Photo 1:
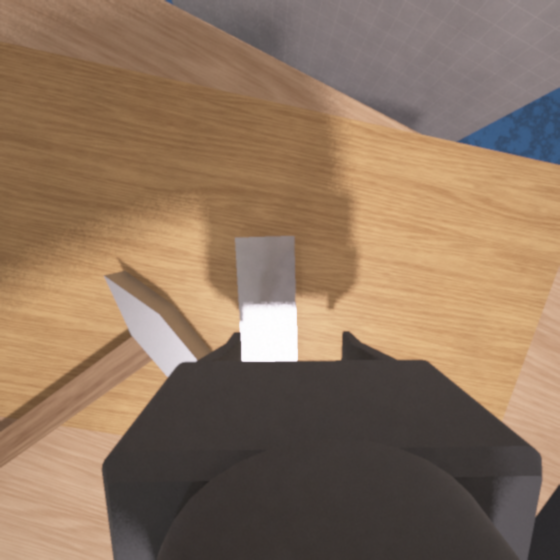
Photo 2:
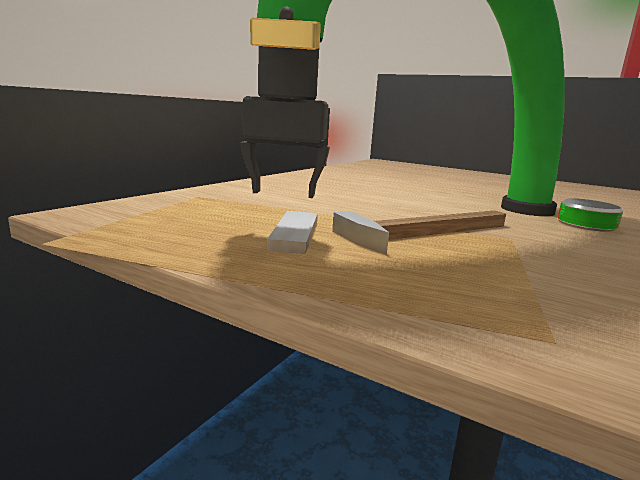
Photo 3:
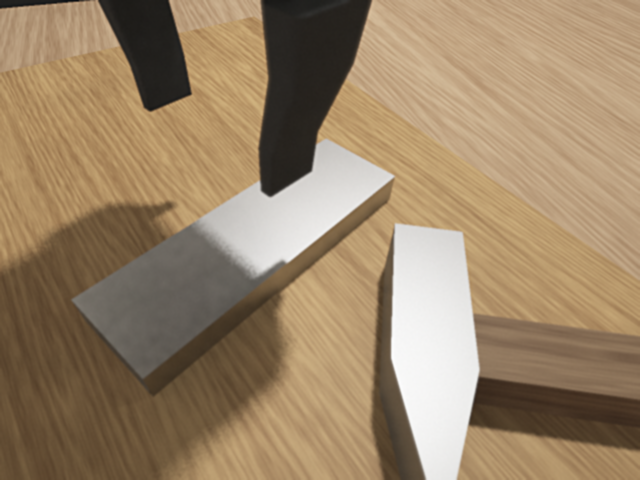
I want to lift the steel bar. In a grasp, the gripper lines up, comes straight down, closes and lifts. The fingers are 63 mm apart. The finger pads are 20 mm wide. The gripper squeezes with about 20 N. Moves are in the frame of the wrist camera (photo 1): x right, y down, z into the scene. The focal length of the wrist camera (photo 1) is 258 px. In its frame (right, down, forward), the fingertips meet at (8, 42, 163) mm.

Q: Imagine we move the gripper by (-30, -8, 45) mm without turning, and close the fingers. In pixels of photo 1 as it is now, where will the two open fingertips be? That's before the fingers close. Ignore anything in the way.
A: (213, 322) and (291, 321)

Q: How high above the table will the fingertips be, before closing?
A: 4 mm

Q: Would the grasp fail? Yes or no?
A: Yes

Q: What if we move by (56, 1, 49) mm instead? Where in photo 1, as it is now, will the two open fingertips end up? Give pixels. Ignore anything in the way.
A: (319, 333) and (395, 332)

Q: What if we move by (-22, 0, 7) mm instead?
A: (209, 344) and (305, 343)
